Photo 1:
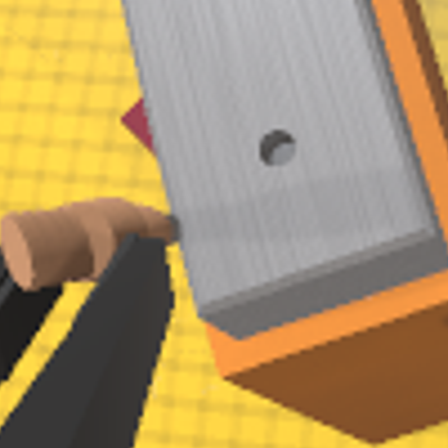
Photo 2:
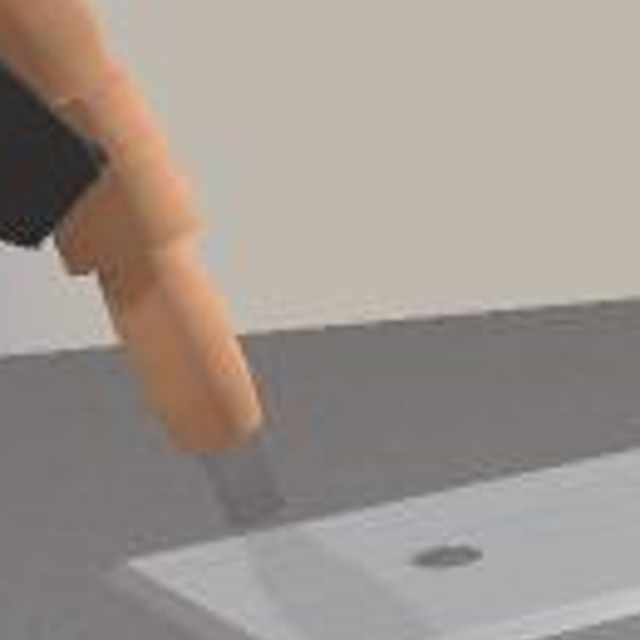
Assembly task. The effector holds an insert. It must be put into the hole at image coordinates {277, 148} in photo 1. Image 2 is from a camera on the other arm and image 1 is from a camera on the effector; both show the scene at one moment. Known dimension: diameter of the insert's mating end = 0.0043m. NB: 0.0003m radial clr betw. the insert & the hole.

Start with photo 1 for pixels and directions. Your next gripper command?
Swing the insert's back end 16 deg toward the top of the picture, pivoting on its bottom. Shift the insert 1.38 cm to the right and 1.11 cm toward the top of the picture. Then slide it straight in.
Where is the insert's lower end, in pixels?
[167, 229]
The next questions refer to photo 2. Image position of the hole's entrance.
[445, 557]
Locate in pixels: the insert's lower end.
[258, 514]
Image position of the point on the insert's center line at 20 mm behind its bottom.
[132, 240]
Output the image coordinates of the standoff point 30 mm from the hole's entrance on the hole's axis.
[389, 82]
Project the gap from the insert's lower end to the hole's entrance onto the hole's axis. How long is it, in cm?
0.07 cm
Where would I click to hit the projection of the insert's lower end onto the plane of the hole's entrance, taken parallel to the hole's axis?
[259, 524]
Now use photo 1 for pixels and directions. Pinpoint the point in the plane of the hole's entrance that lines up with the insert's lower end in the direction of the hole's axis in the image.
[168, 231]
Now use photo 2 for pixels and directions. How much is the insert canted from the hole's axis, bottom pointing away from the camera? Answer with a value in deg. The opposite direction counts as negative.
1
